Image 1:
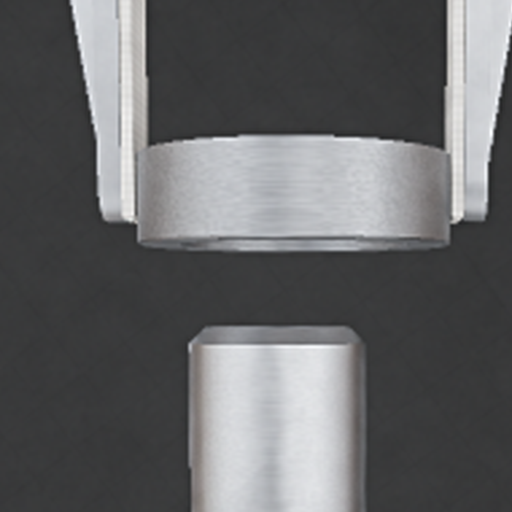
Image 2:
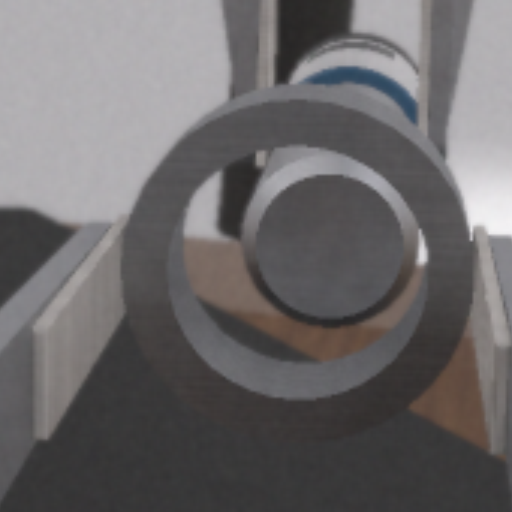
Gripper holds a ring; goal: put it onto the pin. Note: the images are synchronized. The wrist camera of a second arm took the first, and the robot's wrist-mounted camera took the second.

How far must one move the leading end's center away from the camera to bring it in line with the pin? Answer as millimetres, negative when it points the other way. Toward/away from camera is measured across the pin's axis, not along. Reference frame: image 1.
3.1

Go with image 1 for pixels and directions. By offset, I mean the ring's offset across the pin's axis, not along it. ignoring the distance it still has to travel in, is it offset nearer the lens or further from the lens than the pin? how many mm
nearer the lens, 3.1 mm

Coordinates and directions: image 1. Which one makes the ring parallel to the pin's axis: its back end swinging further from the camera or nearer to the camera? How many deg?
0°

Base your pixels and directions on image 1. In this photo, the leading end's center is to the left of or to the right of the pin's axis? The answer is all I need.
right

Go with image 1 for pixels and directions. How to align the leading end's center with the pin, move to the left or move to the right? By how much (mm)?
2.3 mm left

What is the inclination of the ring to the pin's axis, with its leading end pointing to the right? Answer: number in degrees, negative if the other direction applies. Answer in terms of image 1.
0
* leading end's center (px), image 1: (294, 245)
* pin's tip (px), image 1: (277, 327)
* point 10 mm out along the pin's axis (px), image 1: (277, 248)
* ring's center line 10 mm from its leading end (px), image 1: (294, 164)
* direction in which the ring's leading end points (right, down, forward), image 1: [0.00, 1.00, 0.09]
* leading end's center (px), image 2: (304, 246)
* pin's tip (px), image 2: (329, 246)
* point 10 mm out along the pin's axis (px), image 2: (325, 270)
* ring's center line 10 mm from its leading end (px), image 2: (298, 271)
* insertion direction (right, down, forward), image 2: [0.00, -0.13, 0.99]
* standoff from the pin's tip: 10.2 mm
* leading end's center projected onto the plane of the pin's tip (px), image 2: (310, 222)
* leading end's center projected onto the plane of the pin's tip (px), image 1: (295, 327)

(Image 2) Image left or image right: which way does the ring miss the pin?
Image left

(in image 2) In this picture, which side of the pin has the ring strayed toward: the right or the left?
It has strayed toward the left.
